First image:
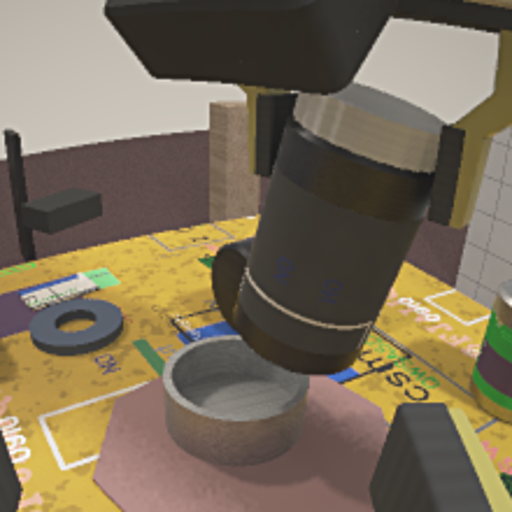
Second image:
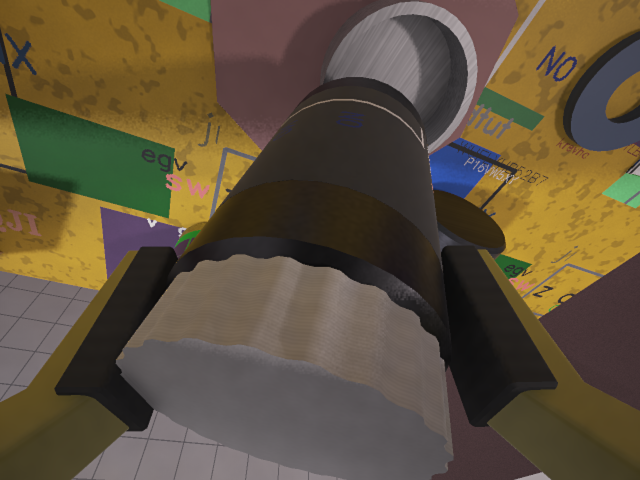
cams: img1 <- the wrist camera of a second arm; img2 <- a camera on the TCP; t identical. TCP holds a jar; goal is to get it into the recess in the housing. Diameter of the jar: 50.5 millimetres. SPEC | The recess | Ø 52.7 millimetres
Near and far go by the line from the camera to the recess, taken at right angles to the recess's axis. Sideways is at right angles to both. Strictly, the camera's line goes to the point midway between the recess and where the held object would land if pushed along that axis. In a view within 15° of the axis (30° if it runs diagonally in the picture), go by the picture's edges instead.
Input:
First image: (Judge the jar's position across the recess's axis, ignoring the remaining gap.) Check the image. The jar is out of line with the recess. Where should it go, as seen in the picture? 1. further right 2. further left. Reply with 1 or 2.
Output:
2
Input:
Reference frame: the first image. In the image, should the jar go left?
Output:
Yes
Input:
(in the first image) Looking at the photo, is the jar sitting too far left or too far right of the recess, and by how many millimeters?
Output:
Too far right, 22 mm
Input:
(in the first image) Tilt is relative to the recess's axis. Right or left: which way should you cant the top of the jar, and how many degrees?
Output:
Left, 12 degrees
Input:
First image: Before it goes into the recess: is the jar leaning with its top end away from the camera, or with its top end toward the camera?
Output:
toward
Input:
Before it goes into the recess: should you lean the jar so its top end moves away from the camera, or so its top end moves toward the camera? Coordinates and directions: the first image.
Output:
away
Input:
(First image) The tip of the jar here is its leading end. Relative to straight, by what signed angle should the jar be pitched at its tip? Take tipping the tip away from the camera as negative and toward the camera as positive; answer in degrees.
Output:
+7°
